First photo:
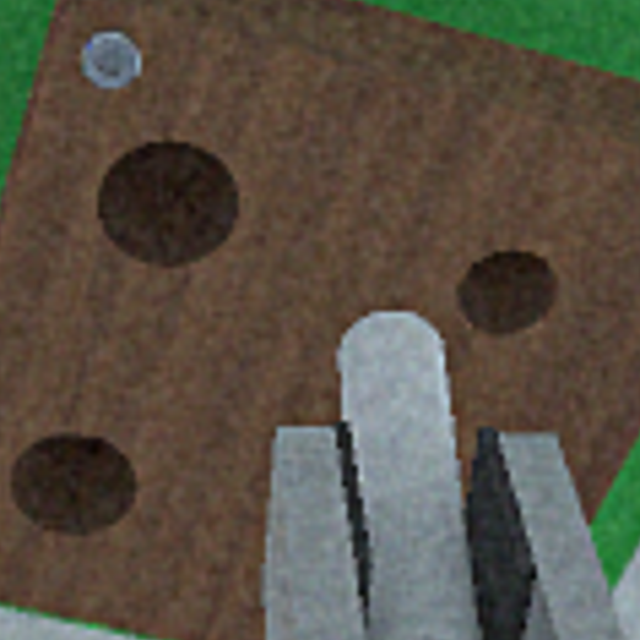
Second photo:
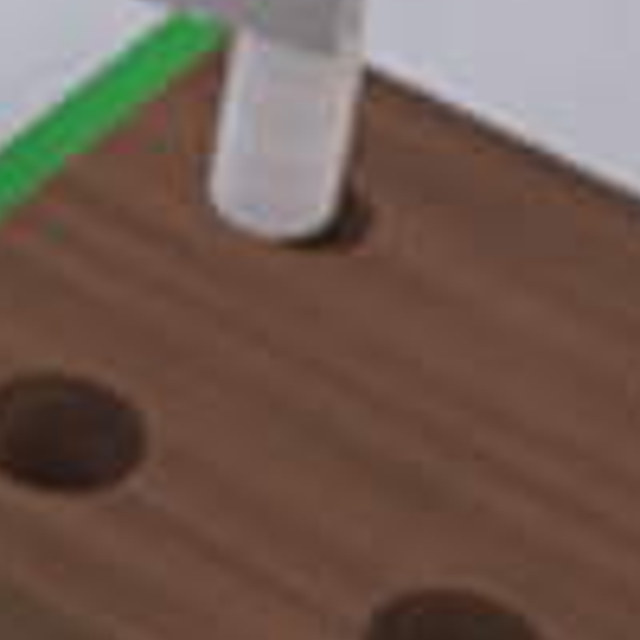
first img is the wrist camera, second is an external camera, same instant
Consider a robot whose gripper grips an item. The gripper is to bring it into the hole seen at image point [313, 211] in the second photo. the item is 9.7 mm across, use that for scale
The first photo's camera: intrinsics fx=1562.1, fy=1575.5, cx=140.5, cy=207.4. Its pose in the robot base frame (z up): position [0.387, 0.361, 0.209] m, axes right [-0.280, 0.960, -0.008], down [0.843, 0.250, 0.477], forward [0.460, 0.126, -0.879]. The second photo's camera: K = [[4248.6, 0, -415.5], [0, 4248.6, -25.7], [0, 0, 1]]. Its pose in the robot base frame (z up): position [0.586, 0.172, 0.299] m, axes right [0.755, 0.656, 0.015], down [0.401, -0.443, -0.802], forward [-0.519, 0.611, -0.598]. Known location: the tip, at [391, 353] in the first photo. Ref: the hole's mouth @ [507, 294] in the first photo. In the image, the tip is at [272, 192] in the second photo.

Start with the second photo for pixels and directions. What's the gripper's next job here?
Tilt the item's rear end 5 degrees away from the camera, pivoting on its tip. Move the item 3.4 mm right and 13.0 mm away from the camera. Then push it straight in.
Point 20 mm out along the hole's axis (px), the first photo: [551, 411]
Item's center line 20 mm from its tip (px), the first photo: [402, 495]
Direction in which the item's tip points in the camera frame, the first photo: [0.09, -0.51, 0.85]
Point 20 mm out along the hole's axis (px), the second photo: [342, 19]
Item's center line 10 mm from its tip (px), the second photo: [289, 101]
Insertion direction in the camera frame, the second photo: [-0.02, 0.80, 0.60]
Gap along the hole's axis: 11.8 mm
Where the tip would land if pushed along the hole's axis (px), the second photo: [256, 305]
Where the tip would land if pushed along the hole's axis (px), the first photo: [375, 288]
